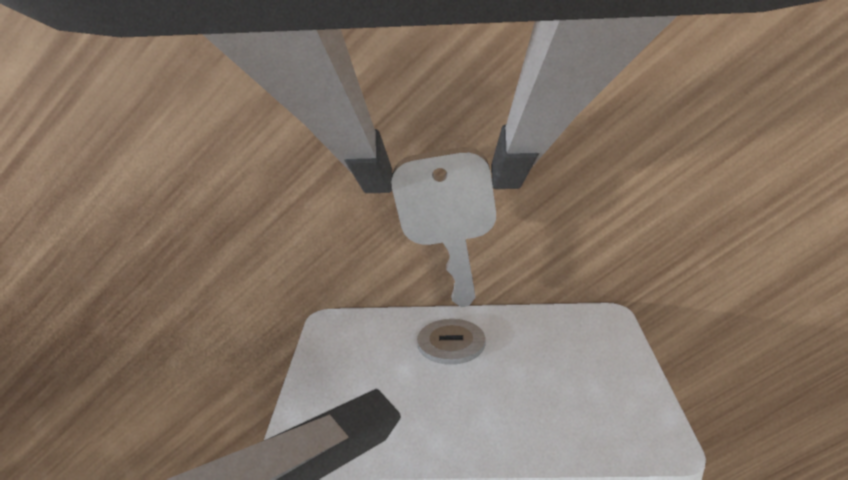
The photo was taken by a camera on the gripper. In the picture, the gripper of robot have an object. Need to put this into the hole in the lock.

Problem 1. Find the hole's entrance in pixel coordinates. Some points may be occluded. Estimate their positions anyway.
(451, 337)
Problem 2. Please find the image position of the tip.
(464, 304)
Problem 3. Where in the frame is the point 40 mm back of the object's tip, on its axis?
(442, 187)
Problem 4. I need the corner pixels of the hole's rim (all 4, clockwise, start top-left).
(438, 335), (463, 335), (463, 340), (438, 340)
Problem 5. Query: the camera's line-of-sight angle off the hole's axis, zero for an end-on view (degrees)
54 degrees
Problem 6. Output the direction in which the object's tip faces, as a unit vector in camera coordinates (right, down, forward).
[0.18, 0.82, 0.54]
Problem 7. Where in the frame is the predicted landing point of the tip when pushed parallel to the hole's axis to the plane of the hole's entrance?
(465, 328)
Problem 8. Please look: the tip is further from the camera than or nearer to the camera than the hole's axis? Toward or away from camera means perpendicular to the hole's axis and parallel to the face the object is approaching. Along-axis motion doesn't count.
further
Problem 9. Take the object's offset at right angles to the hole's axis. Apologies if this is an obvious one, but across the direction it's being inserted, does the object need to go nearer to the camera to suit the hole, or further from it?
nearer
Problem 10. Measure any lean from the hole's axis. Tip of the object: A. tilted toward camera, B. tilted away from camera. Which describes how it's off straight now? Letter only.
B
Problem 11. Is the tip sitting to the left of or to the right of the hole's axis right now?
right
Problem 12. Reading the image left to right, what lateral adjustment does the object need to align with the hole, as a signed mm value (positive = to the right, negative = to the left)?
-4.2 mm
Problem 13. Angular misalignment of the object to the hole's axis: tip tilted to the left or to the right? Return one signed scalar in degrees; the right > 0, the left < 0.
8
